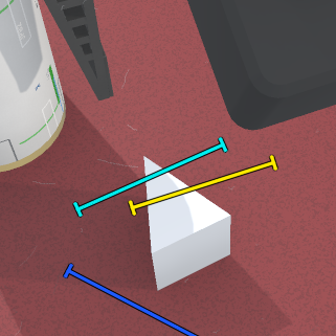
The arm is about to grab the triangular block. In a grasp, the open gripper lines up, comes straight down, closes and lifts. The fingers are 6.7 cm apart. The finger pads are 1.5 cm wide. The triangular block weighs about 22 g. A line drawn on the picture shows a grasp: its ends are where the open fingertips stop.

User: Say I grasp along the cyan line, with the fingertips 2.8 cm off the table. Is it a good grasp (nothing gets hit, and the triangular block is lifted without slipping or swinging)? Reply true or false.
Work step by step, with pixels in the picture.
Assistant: Open fingertips: (77, 209) and (223, 144)
Way in: clear.
The fingers overlap it by 0.6 cm from their tips.
Width at the pads: 1.1 cm
Once gripped, the pads press on it about 20° from head-on.
Weight: about 22 g
Center of mass: (177, 227), 2.0 cm horizontally from the middle of where it's gripped
The pads can hold that.
Answer: true
